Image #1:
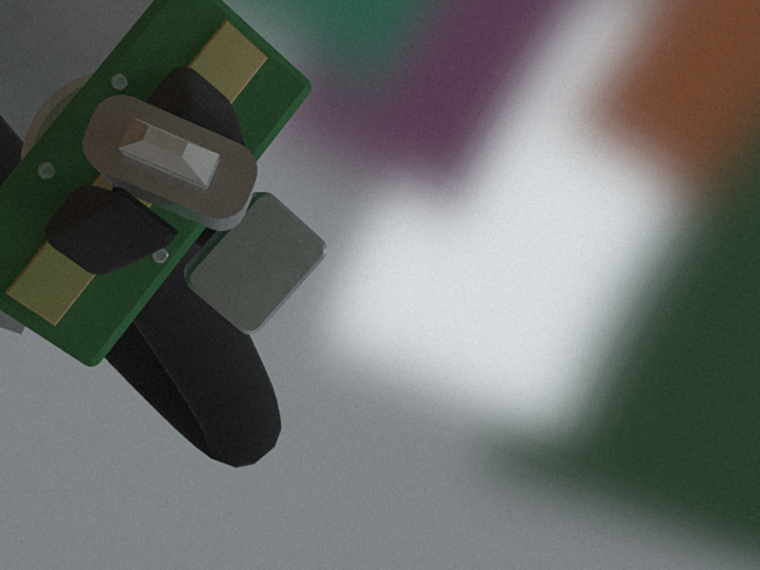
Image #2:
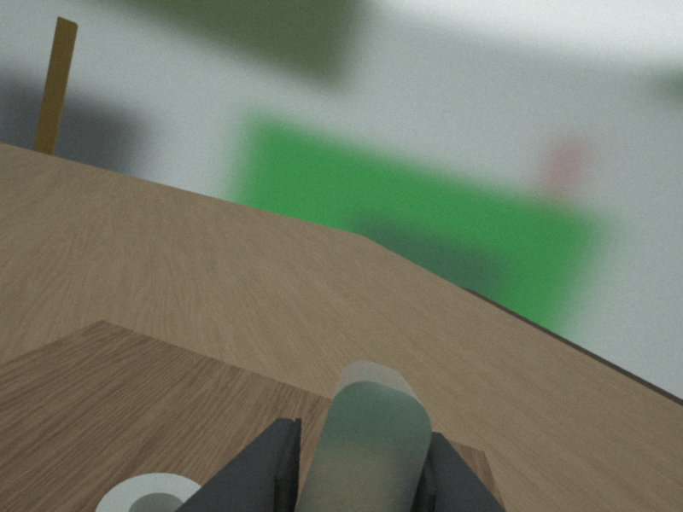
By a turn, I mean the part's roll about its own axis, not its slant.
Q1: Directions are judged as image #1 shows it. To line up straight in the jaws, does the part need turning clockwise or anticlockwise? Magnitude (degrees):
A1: Clockwise, 14.5°
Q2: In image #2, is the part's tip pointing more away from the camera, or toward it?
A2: Away
